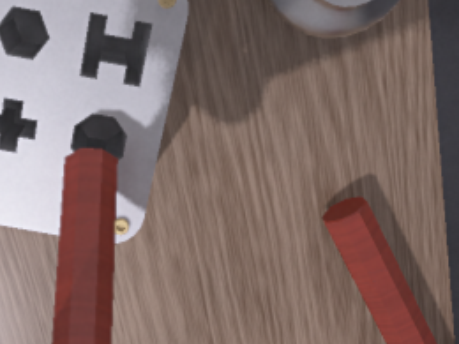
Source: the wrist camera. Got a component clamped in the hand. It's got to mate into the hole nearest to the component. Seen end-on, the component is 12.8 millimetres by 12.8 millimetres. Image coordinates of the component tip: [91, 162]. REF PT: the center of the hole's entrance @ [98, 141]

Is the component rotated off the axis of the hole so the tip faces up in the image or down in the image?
Up
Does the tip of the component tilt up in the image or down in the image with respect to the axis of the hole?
Up
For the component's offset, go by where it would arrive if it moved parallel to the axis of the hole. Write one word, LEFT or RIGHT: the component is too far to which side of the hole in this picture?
LEFT
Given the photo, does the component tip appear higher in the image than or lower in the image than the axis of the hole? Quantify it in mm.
Lower, 3.7 mm
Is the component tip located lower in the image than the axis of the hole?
Yes
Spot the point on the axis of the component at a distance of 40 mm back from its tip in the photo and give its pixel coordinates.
[83, 315]
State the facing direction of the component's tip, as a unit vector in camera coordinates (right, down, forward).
[0.05, -0.90, 0.43]
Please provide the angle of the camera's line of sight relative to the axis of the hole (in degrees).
13°
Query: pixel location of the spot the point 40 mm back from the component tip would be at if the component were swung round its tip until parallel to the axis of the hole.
[84, 213]
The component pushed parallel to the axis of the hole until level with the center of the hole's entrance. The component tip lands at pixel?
[92, 156]
